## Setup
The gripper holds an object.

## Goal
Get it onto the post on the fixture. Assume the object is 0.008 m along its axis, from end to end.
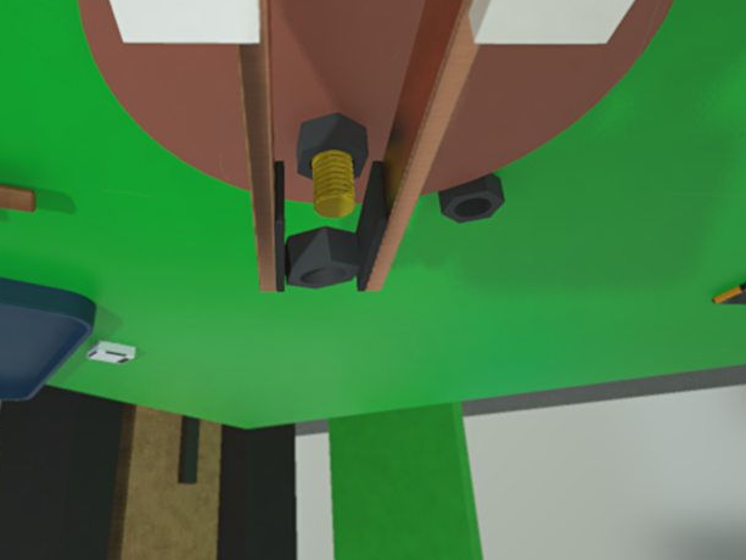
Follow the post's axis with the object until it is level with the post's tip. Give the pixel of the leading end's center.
(317, 215)
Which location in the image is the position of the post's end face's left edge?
(314, 209)
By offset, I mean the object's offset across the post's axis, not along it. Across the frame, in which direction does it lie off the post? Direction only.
left
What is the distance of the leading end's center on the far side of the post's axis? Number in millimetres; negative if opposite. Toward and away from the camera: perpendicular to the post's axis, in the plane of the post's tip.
3.0
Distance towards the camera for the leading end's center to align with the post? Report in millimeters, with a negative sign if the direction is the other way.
3.0
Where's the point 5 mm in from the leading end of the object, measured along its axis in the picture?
(321, 261)
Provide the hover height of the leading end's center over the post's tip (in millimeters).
7.2 mm
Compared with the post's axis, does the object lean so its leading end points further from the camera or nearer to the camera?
Nearer
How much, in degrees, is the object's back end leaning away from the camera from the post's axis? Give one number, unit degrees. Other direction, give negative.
6
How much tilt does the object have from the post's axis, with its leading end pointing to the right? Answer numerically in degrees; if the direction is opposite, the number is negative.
-5
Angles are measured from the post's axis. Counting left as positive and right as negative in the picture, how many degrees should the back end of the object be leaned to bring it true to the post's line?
5°
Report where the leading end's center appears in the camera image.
(318, 242)
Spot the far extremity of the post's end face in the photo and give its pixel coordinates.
(334, 218)
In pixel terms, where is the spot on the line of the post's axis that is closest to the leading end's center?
(336, 235)
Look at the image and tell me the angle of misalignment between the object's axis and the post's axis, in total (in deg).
8 degrees
